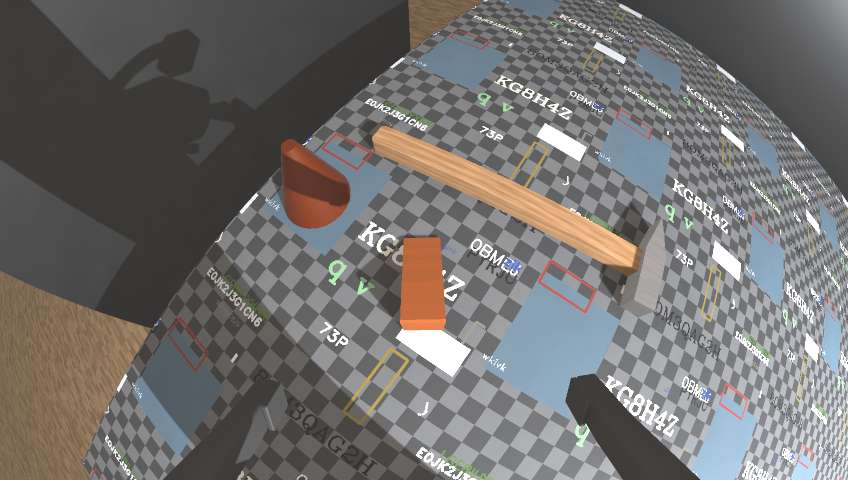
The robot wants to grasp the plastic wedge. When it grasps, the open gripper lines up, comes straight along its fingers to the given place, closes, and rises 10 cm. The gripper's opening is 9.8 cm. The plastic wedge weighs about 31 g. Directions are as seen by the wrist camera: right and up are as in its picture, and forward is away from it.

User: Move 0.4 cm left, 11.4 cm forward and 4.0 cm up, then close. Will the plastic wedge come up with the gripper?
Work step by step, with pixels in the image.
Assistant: Open fingertips: [344, 260] and [493, 258]
Their height above the table: 2.5 cm
Way in: clear.
Between the pads: nothing. They close 0.6 cm to the side of it.
Answer: No

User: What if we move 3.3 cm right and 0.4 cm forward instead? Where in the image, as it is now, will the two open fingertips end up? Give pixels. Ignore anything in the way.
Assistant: [380, 396] and [636, 372]

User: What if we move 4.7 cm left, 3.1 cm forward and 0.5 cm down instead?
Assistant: [224, 361] and [431, 375]

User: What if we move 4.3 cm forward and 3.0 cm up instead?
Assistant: [317, 291] and [534, 288]

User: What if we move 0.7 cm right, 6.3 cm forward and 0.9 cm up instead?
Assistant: [344, 326] and [533, 322]

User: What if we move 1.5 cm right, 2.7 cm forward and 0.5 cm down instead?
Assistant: [344, 380] and [573, 370]

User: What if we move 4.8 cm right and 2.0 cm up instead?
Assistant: [424, 347] and [676, 322]
